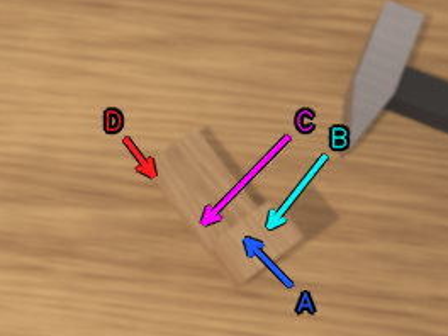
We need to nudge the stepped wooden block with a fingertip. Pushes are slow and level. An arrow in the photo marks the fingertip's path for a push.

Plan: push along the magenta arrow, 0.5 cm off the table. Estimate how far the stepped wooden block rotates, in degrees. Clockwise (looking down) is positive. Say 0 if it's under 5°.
-41
